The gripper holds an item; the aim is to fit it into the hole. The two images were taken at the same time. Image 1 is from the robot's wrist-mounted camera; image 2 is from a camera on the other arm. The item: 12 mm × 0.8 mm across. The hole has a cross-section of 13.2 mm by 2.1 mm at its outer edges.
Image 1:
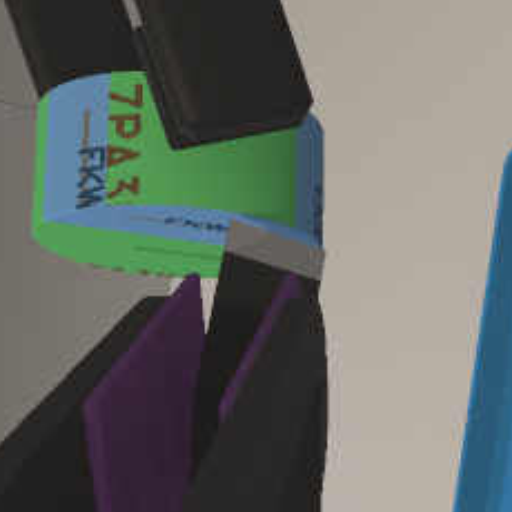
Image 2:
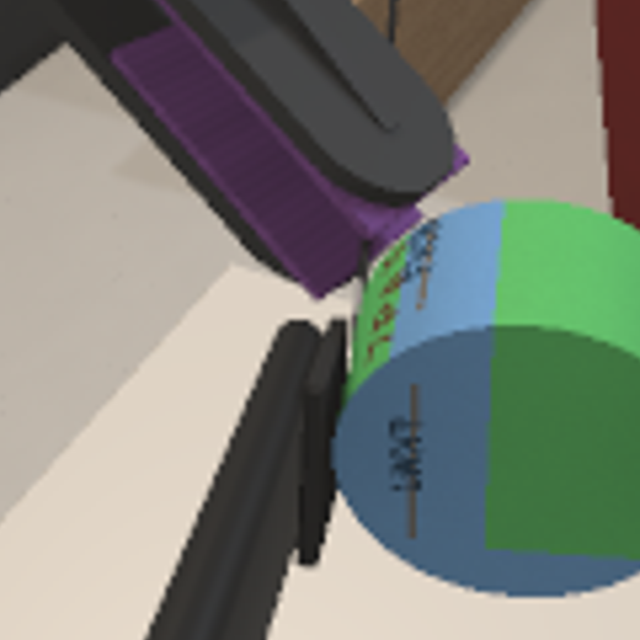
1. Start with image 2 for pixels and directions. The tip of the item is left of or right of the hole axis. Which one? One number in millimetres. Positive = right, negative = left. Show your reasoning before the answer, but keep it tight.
Tip at [356, 345], hole at [567, 348]
Gap along the axis ≈ 2.1 mm
Pushed straight in, it lands at [352, 361]
Its miss has a component of 211.4 px left
Scale that way ≈ 9.34 px/mm
Offset = 211.4 / 9.34 = 22.6 mm
Answer: -22.6
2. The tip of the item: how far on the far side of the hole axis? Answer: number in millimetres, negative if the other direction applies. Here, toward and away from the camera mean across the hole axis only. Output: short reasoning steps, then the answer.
Image 2: tip at [356, 345], hole at [567, 348]
Image 1: tip at [279, 235], hole at [187, 255]
Let g be the gap along the axis, d the offset away from image 2's camera, and s the offset to the right in image 2
s ≈ -22.6 mm
In image 2 it looks -0.6 mm out along the axis: 0.74 g - 0.67 d - 0.06 s = -0.6
In image 1 it looks 10.5 mm across the axis (right is positive): 0.97 d - 0.23 s = 10.5
Solving: g = 2.3 mm, d = 5.5 mm
Answer: 5.5
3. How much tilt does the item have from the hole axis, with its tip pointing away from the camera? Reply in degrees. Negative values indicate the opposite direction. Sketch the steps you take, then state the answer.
Tip at [356, 345]
50 mm back along its center line: [394, 5]
If it were straight, that would be at [412, 58]
The difference has a component of 54.8 px closer to the camera
At about 5.88 px/mm, that's 54.8 / 5.88 = 9.3 mm
Its back end leans asin(9.3 / 50) = 11° that way, so its tip points farther from the camera
Answer: 11
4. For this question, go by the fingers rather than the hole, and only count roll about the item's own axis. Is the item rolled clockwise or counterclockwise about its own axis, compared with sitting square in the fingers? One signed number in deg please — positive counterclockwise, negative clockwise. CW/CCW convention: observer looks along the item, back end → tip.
-30
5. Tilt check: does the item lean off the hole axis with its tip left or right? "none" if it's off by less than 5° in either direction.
none
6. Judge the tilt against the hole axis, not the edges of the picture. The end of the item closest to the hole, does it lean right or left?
It leans right.
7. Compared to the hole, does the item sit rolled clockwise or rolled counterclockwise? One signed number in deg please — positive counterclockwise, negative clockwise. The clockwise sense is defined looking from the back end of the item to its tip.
2
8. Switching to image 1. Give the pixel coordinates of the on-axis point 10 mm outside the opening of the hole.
[184, 328]
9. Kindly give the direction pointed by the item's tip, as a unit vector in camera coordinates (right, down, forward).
[0.13, -0.96, 0.26]
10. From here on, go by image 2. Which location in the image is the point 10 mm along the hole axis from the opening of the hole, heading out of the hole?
[568, 276]
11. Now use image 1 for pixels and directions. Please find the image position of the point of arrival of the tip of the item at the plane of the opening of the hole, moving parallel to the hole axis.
[279, 218]
